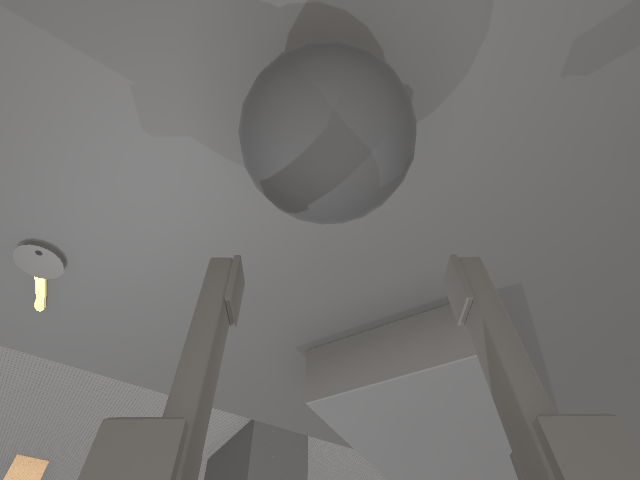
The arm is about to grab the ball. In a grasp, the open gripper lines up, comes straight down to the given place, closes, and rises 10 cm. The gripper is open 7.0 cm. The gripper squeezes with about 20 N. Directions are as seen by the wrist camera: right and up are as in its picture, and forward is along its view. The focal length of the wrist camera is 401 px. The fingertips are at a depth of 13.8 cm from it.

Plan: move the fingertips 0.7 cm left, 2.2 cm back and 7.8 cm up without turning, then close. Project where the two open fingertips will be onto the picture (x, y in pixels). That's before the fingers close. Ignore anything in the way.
(202, 3) and (445, 4)

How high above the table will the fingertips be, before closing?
4.6 cm

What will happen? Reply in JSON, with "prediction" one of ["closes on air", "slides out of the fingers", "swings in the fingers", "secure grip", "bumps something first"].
{"prediction": "closes on air"}
